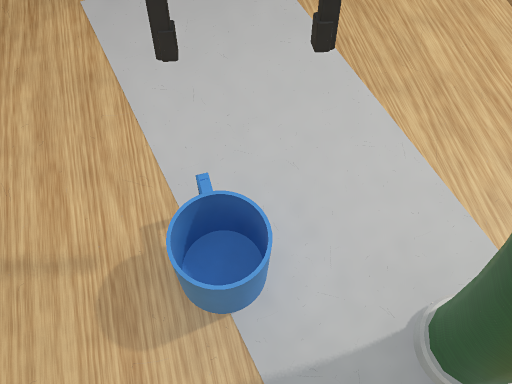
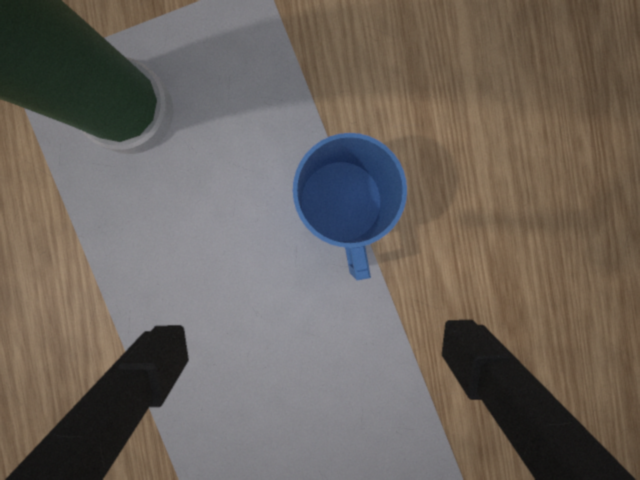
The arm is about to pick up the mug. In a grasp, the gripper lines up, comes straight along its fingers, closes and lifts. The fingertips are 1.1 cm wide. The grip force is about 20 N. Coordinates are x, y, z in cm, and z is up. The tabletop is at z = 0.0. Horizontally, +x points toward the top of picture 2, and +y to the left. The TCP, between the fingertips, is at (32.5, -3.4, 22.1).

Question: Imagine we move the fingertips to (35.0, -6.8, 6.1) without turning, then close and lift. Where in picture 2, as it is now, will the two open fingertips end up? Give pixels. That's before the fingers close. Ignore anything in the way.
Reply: (304, 247) and (404, 246)

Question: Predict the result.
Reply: It's held firmly, and lifts cleanly.
